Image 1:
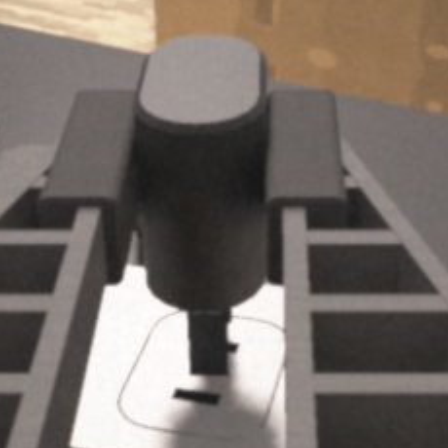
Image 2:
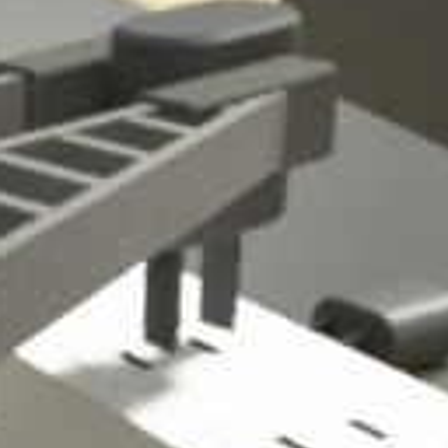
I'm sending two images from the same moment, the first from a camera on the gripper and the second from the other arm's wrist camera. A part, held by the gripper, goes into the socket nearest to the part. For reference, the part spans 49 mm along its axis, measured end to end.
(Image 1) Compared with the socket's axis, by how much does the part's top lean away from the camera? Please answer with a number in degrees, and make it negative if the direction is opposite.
-1
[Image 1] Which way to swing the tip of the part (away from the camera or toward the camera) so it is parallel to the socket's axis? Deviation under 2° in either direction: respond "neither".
neither
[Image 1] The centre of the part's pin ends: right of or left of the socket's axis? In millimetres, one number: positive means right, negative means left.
0.8
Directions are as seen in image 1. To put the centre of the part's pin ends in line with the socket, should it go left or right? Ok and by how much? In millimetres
0.8 mm left
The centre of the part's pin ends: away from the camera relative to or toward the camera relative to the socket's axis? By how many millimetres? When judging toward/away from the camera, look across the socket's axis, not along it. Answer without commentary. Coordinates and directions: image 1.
3.4 mm away
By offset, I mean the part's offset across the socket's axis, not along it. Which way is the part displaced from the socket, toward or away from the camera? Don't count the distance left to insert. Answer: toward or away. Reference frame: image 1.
away
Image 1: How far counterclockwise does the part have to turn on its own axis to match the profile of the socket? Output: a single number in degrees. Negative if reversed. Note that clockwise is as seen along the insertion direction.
-12
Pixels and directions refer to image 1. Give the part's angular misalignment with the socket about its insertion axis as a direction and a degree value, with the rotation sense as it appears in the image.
anticlockwise 12 deg
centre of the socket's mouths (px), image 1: x=206, y=370
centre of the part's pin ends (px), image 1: x=211, y=347
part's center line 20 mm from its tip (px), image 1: x=208, y=246
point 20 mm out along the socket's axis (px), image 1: x=205, y=266
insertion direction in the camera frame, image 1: [-0.02, 0.89, 0.45]
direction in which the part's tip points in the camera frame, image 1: [0.00, 0.88, 0.47]
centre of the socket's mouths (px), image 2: x=169, y=352
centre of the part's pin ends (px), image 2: x=188, y=337
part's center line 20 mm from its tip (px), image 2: x=195, y=212
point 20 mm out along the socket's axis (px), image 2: x=179, y=226
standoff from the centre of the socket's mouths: 1.7 mm
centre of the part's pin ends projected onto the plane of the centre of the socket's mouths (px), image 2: x=187, y=348
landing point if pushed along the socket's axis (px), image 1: x=211, y=355
